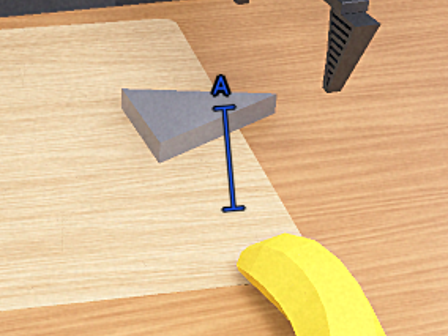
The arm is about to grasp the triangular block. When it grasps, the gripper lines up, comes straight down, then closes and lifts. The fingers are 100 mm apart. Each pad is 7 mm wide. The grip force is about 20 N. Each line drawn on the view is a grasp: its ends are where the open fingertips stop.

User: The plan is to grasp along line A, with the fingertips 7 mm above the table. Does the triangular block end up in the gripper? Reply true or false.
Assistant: false
